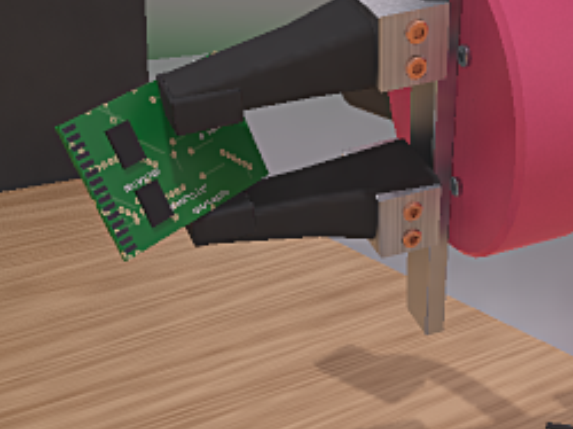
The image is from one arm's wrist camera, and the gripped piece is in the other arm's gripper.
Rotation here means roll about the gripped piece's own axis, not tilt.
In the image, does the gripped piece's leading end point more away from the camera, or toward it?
Toward
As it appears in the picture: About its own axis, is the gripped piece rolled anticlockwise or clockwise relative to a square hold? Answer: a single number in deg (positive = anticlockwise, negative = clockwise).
29
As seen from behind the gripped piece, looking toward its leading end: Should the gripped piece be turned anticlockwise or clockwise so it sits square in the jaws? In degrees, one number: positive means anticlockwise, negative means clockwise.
29
